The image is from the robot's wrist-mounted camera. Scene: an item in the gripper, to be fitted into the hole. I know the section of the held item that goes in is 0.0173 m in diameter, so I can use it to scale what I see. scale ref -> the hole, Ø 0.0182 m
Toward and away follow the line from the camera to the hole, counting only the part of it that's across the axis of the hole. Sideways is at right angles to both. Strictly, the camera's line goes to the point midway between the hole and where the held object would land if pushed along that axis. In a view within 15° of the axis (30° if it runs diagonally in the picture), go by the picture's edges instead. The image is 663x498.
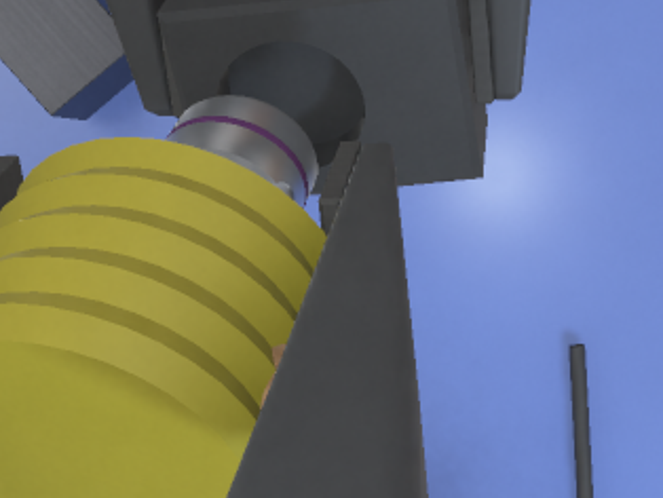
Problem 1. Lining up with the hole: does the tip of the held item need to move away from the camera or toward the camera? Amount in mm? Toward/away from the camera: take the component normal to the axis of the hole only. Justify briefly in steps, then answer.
Tip at [248, 150], hole at [291, 107]
Gap along the axis ≈ 8.2 mm
Pushed straight in, it lands at [262, 117]
Its miss has a component of 19.2 px away from the camera
Scale that way ≈ 7.04 px/mm
Offset = 19.2 / 7.04 = 2.7 mm
Answer: toward, 2.7 mm
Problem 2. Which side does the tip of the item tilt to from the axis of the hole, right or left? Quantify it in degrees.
right, 5 deg
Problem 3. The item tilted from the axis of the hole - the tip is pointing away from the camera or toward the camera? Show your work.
If it were straight, the item would be seen about 32° from end-on
It's seen about 46° from end-on
Its rear end leans 46 - 32 = 14° away from the camera, so its tip points toward the camera
Answer: toward
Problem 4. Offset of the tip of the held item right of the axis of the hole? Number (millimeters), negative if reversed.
-2.8
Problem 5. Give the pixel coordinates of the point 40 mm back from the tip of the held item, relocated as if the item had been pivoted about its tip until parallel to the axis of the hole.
[153, 375]
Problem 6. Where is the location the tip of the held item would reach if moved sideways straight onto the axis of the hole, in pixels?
[278, 140]
